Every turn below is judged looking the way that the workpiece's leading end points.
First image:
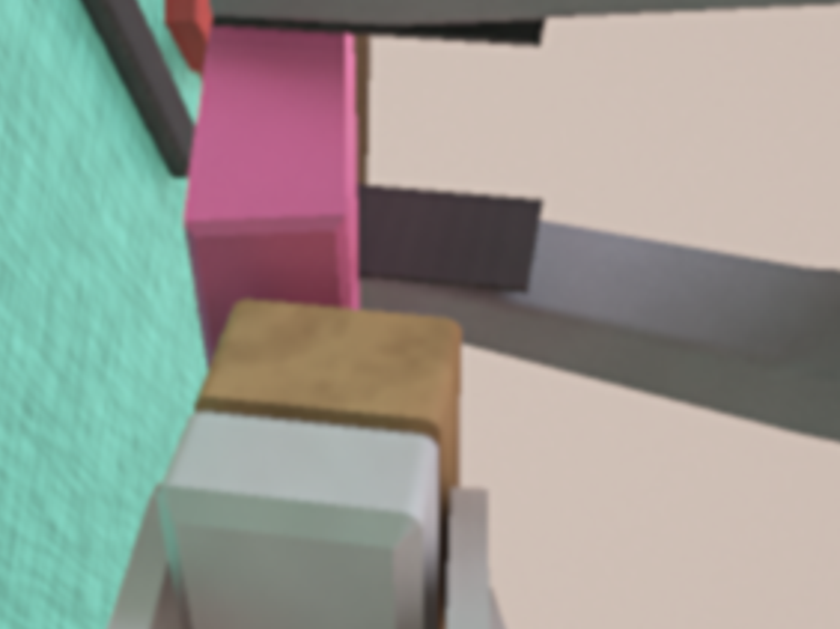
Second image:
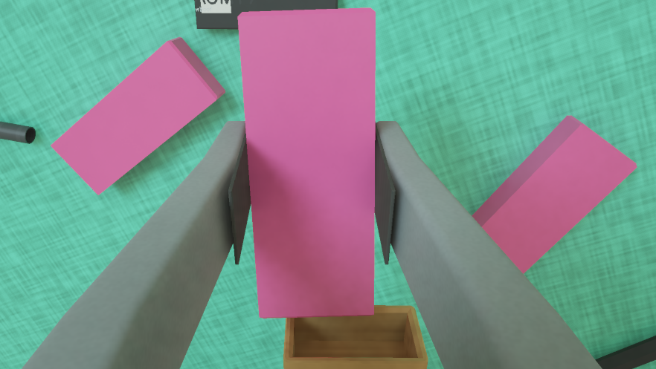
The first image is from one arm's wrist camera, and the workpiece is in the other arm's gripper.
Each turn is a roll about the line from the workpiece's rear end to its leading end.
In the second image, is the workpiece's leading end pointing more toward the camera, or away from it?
away
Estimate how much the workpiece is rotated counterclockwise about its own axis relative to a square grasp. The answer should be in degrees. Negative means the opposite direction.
-0.3
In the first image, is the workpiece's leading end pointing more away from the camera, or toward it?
toward
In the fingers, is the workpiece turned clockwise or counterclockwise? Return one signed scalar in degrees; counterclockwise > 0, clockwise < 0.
-0.3
